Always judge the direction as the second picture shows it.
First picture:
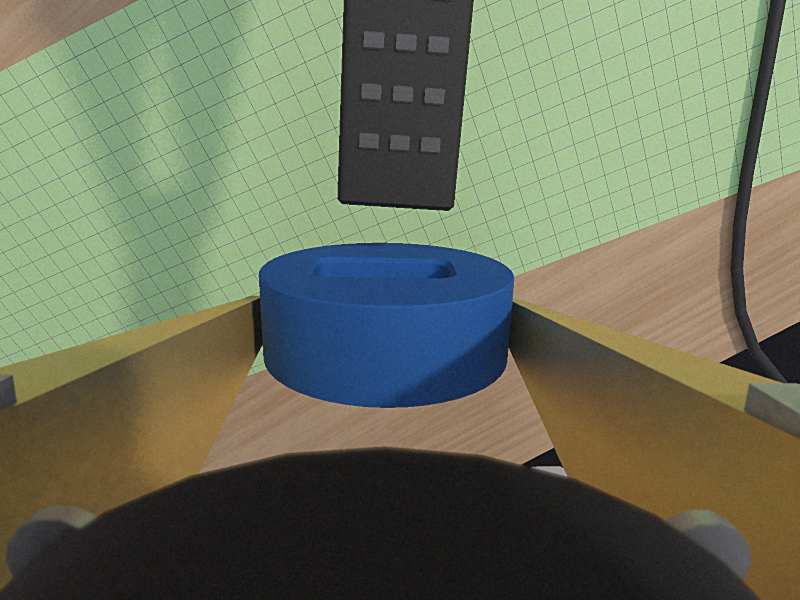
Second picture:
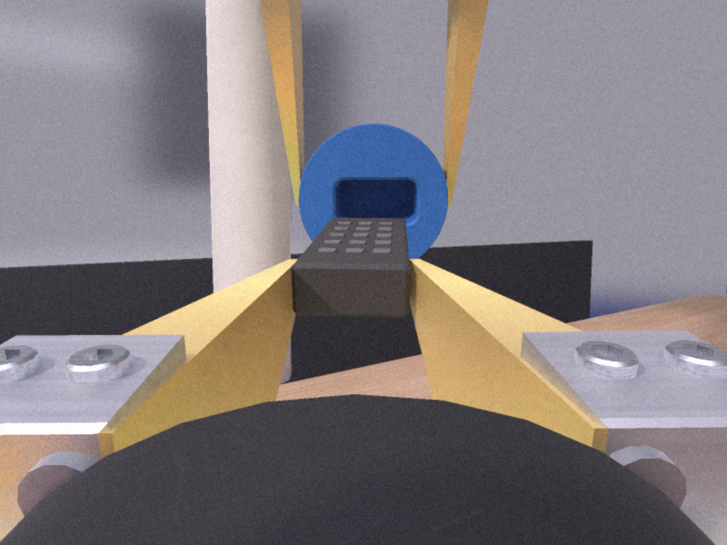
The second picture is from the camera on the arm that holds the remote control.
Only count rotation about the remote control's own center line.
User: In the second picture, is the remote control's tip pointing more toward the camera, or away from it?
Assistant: Away
